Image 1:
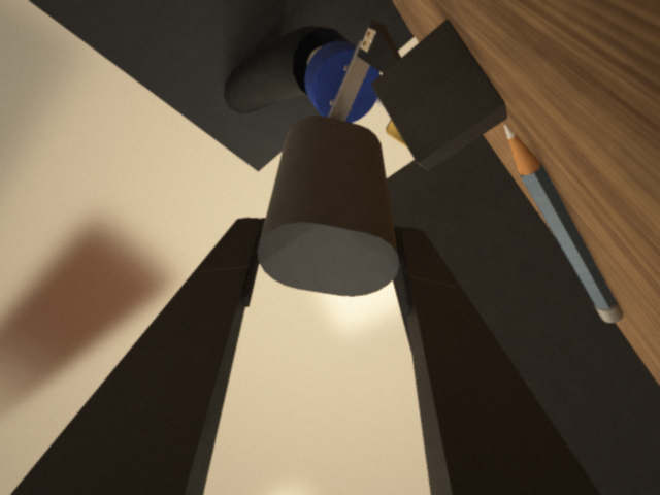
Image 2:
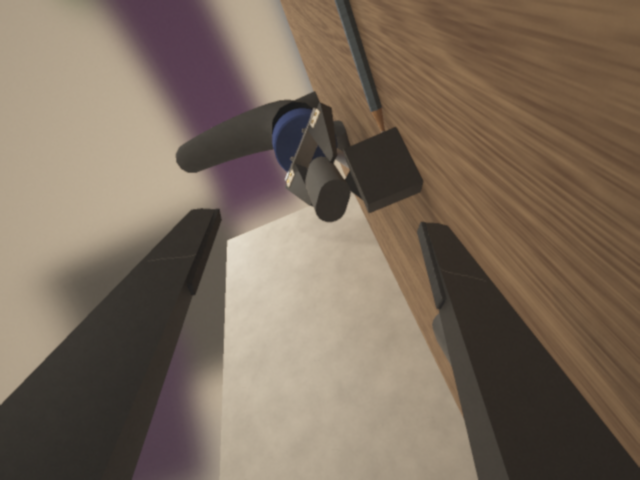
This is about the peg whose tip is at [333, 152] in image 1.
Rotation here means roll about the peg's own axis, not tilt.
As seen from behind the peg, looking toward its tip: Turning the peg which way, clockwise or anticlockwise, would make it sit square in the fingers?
anticlockwise
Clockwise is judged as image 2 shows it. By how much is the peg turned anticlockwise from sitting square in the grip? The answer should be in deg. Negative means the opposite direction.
10
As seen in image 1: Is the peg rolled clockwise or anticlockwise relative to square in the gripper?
clockwise
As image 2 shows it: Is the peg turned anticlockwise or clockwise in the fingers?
anticlockwise
